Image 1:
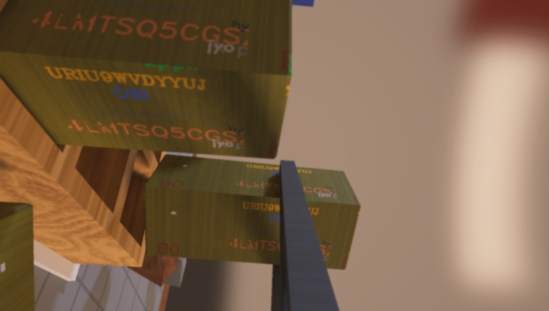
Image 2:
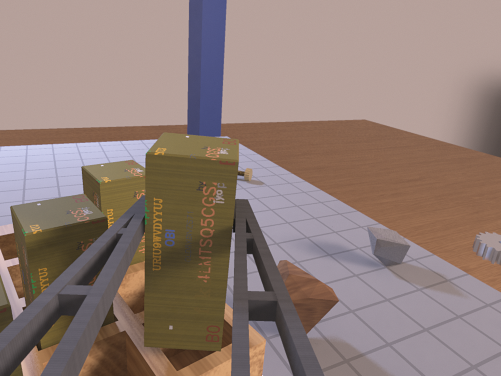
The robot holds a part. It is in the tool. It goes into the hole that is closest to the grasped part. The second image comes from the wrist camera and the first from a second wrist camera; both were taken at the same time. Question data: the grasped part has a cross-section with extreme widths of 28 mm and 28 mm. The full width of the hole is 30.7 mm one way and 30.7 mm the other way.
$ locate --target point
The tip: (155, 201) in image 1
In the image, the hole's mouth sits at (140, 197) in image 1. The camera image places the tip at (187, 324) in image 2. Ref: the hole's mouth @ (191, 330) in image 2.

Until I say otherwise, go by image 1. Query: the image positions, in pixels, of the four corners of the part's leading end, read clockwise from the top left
(164, 155), (164, 213), (145, 252), (143, 186)

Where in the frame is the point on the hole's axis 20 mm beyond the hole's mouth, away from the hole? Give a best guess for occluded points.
(191, 200)

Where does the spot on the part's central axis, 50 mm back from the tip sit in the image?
(285, 212)

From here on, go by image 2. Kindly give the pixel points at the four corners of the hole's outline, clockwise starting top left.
(141, 323), (203, 298), (243, 337), (177, 371)

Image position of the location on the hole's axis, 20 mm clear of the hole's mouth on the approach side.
(192, 290)

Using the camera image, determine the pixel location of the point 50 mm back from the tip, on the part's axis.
(193, 210)

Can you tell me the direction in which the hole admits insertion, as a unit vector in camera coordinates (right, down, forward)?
[-0.07, 0.93, 0.35]

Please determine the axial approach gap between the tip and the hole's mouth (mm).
7.1 mm

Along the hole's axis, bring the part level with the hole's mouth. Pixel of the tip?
(187, 338)

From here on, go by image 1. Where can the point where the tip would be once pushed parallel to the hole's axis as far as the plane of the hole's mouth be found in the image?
(136, 200)

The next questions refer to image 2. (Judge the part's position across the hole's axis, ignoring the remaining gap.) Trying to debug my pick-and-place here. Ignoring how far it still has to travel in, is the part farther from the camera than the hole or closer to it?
Closer

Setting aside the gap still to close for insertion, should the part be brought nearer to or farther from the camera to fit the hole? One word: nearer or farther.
farther

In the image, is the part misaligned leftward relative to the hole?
Yes

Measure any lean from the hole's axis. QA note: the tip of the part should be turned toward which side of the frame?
Right

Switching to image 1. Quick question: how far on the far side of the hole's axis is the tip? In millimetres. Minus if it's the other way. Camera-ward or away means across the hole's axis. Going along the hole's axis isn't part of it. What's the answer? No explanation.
-4.7

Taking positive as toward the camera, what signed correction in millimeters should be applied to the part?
-4.7 mm
